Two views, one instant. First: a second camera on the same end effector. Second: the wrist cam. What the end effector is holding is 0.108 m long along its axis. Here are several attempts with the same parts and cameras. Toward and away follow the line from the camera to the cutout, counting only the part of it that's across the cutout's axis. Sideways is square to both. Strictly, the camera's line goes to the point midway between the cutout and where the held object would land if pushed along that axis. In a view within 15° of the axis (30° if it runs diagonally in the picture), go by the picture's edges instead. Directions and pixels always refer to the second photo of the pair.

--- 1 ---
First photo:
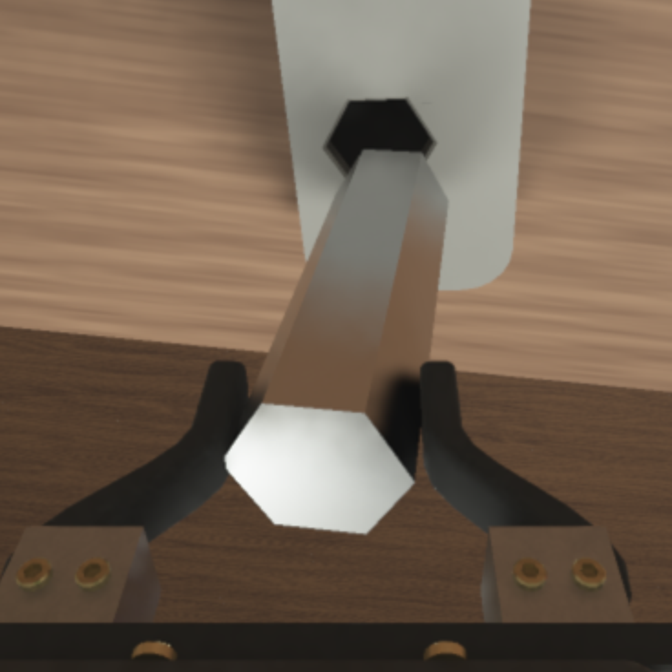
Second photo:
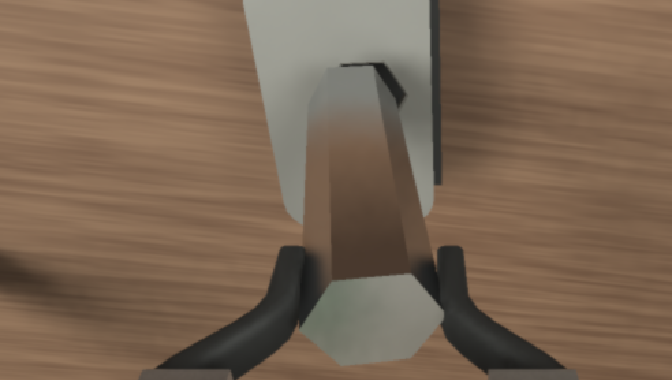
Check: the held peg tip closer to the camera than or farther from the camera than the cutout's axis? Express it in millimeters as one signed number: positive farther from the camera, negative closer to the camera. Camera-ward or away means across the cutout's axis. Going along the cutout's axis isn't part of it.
-6
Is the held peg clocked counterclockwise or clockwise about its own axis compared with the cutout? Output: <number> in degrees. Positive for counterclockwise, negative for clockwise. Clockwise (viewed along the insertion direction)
-3
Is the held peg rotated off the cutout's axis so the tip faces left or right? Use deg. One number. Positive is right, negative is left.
-8
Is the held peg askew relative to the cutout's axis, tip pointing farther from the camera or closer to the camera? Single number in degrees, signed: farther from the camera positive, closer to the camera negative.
-2
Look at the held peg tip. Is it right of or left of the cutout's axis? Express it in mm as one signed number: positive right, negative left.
-5
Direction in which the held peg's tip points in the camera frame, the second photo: [-0.13, -0.58, 0.80]
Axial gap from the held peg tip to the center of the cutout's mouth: 20 mm

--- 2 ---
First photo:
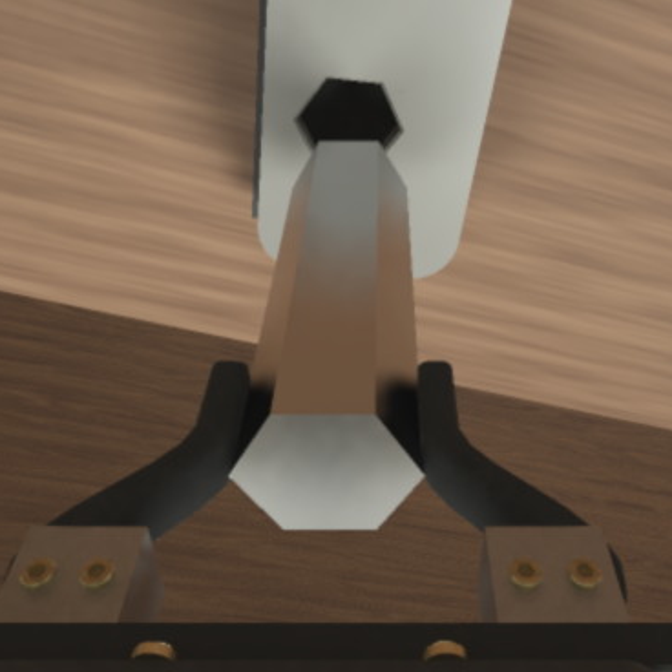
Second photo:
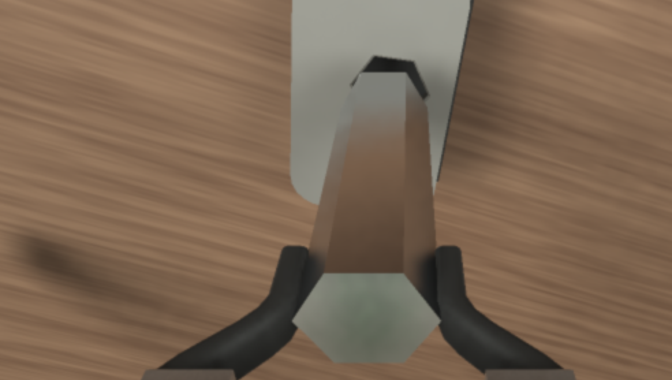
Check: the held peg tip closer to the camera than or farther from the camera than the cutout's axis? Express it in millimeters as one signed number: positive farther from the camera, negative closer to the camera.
-7
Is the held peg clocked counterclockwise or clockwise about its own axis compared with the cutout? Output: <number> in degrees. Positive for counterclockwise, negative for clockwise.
7
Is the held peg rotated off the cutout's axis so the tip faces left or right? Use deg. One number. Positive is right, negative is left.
-3
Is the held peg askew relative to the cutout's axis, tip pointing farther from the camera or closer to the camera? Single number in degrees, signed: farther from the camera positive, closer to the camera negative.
1
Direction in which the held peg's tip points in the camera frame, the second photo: [0.00, -0.56, 0.83]
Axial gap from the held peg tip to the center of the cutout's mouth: 31 mm

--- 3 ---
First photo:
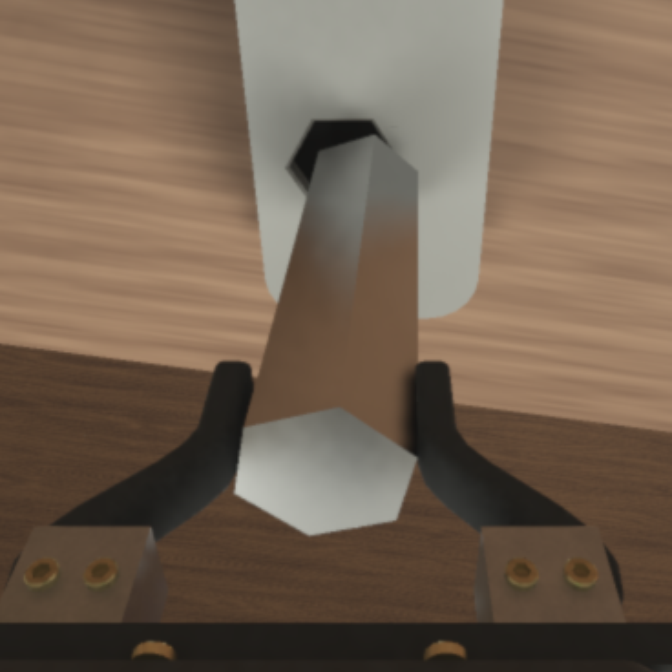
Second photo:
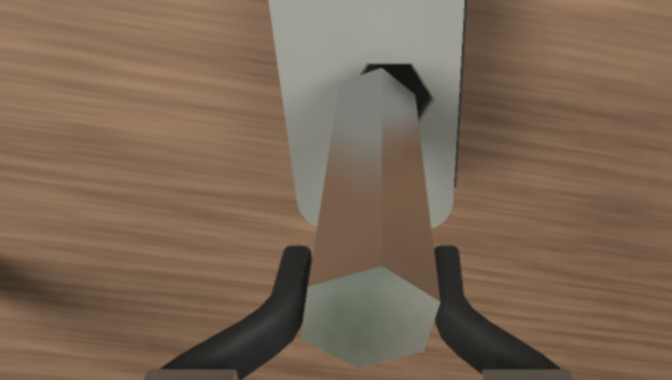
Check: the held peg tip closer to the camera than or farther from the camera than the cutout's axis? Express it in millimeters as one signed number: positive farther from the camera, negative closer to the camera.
-1
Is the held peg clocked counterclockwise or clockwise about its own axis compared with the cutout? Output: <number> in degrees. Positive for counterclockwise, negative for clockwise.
18
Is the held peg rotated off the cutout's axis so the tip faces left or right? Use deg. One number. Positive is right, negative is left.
-2
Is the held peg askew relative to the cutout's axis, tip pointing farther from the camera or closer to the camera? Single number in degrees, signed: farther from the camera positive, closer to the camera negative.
0
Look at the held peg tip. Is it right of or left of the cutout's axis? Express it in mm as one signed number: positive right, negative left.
-6
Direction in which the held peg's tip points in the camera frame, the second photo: [-0.04, -0.55, 0.83]
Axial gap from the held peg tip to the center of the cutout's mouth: 10 mm

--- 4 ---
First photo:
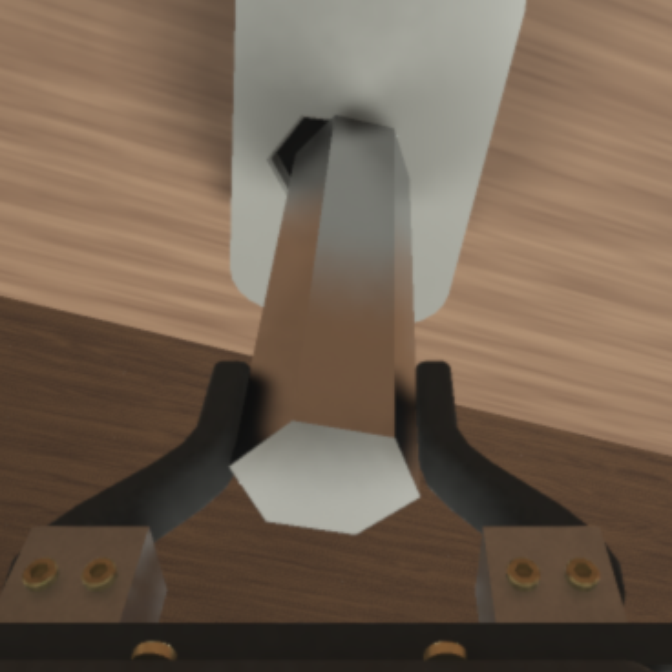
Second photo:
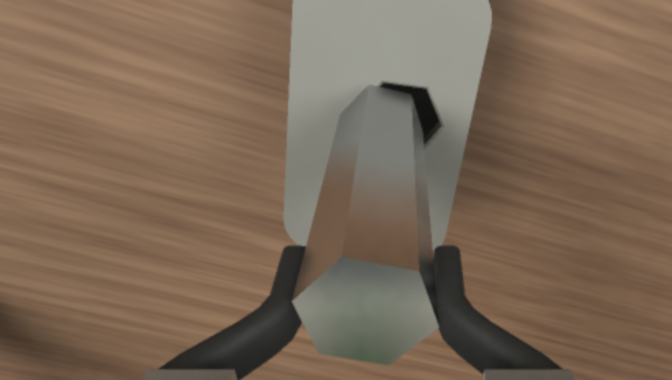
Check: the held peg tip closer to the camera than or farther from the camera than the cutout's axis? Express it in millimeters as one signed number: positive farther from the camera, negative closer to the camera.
1
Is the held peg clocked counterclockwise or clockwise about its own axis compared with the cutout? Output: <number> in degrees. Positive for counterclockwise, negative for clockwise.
-5
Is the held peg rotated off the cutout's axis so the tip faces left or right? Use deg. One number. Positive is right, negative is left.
0
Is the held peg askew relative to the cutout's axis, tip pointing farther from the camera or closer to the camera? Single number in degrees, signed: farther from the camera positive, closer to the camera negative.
0
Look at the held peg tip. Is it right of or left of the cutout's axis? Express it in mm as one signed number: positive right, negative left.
-7
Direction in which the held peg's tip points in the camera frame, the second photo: [-0.01, -0.49, 0.87]
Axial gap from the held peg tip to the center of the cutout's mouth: 0 mm

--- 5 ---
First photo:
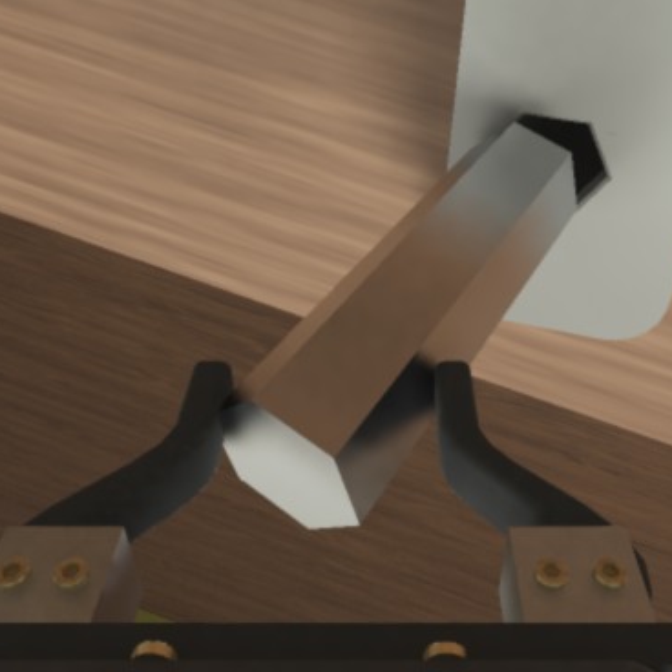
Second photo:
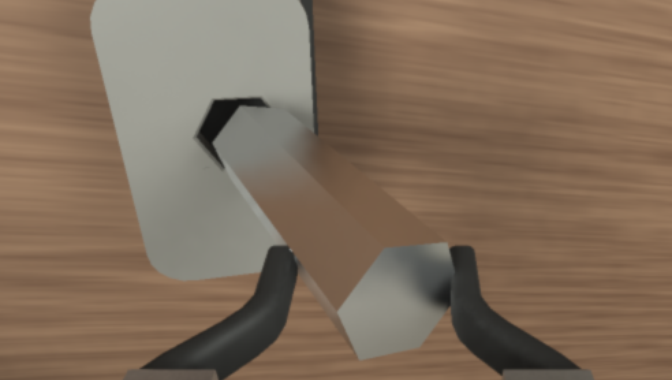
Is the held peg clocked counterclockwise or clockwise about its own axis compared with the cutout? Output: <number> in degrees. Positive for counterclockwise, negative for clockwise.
-13
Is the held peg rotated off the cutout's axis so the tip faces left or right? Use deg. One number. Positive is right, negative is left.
-16
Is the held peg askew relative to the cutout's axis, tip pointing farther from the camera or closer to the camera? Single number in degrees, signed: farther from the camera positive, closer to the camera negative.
6
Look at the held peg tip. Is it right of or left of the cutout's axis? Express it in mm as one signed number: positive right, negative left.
6
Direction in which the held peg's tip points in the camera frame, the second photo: [-0.52, -0.38, 0.76]
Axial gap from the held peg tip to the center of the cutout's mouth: 9 mm

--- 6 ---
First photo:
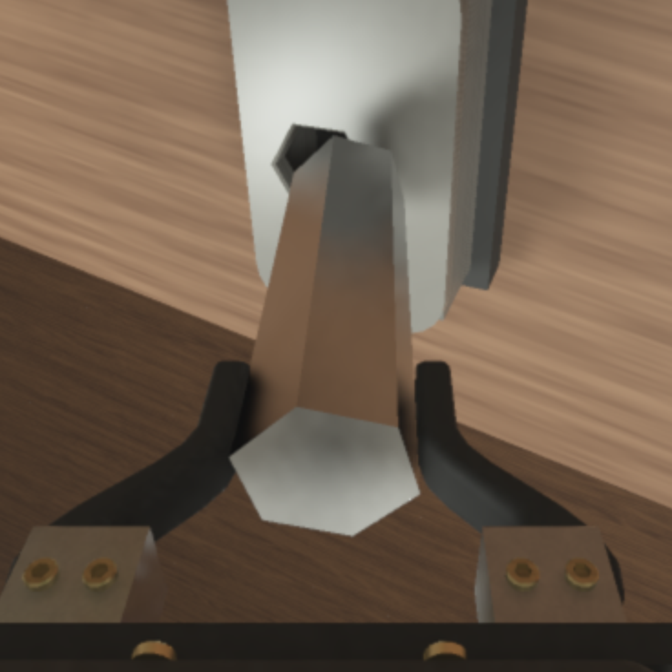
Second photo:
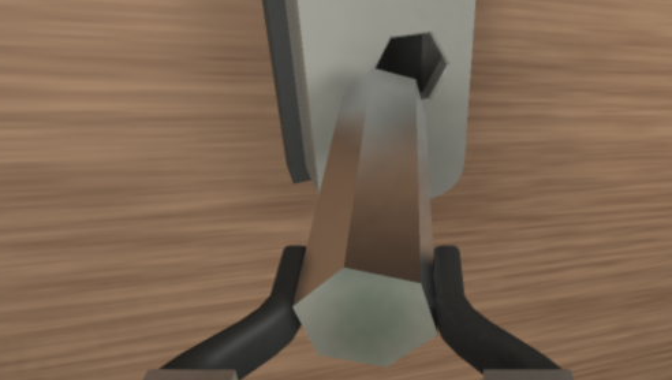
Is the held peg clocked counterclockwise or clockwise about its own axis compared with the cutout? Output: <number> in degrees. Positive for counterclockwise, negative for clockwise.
-16
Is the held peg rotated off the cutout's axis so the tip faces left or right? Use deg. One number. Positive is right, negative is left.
16
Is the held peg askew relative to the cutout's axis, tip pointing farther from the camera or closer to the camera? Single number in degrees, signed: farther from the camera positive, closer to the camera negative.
13
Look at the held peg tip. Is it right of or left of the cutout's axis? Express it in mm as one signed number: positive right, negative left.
-18
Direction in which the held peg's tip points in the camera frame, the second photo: [0.00, -0.56, 0.83]
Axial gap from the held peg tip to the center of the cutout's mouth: 17 mm
